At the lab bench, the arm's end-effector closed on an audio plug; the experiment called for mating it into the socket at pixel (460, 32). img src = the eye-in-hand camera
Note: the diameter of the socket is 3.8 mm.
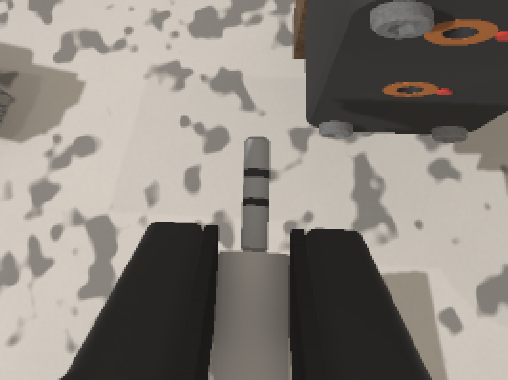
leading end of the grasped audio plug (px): (257, 138)
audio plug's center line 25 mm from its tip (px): (250, 360)
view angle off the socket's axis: 70°
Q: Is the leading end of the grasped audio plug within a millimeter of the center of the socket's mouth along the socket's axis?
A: no
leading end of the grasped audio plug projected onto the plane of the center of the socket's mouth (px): (259, 84)
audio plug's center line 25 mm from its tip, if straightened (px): (251, 359)
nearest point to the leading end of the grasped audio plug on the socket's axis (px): (470, 102)
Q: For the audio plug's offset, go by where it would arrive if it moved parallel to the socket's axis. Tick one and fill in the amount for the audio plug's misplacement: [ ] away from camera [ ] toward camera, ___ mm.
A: Away from camera, 19.4 mm
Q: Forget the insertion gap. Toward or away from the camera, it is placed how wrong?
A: Too far away from the camera
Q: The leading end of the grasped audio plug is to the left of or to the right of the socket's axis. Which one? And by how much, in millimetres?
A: left, 24.5 mm
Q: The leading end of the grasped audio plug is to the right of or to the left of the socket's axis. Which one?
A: left
